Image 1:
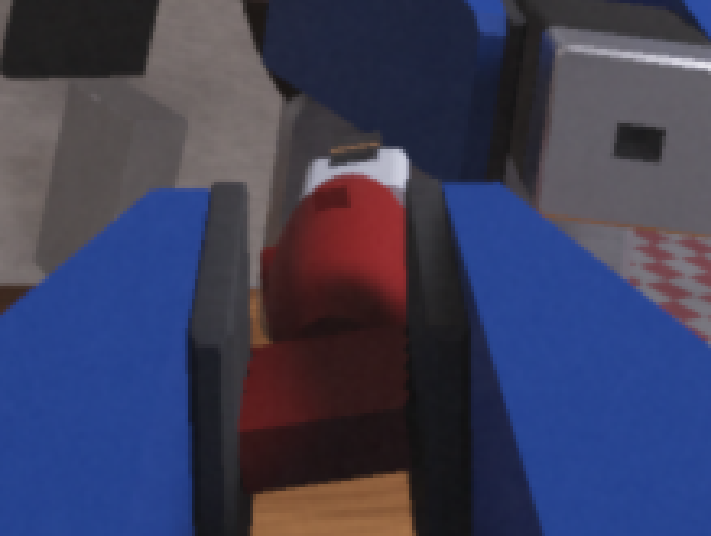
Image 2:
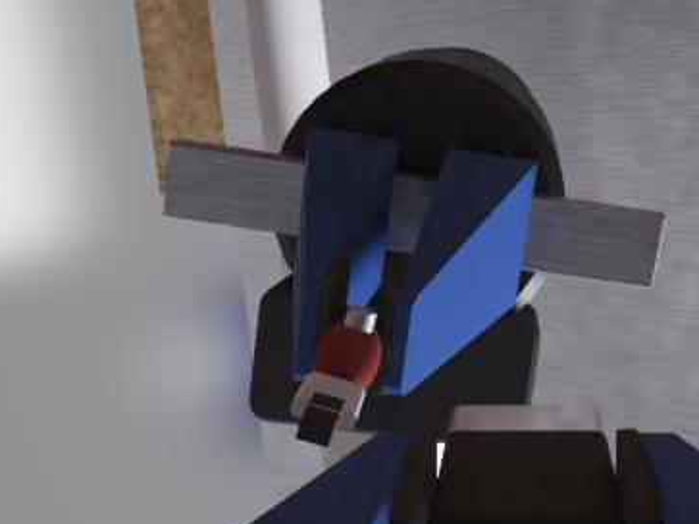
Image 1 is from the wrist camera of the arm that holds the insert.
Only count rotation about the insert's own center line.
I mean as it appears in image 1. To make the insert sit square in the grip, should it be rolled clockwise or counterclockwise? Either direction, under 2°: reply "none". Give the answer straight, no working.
Clockwise
